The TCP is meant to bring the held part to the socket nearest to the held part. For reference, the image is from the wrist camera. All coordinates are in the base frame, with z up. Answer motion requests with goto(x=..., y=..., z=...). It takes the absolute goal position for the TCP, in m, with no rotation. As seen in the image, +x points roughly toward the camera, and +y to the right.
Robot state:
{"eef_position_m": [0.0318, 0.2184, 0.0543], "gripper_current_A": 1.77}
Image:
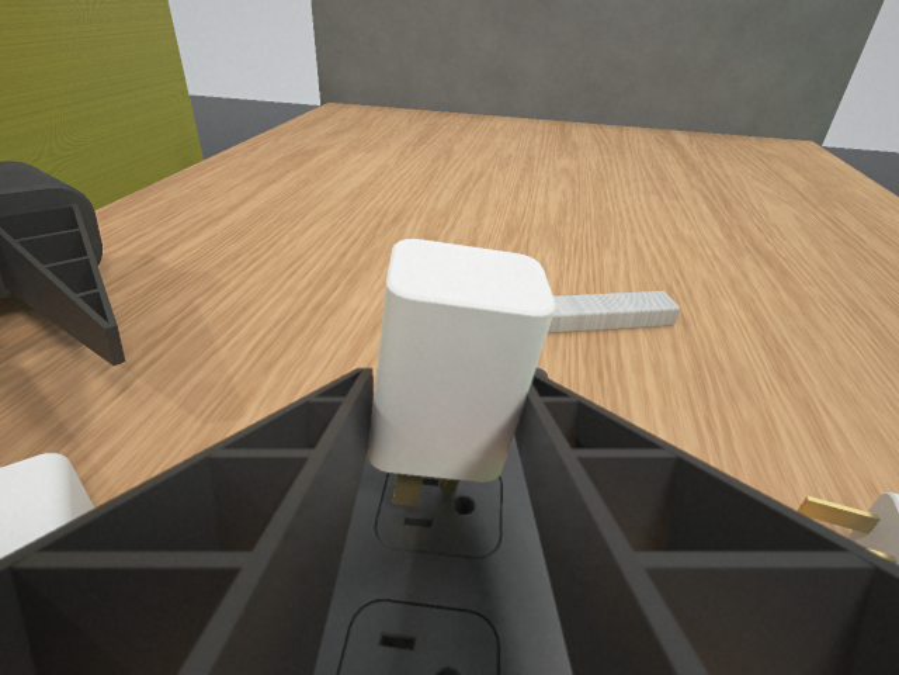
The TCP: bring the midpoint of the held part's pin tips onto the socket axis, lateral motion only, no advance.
goto(x=0.0348, y=0.2229, z=0.0543)
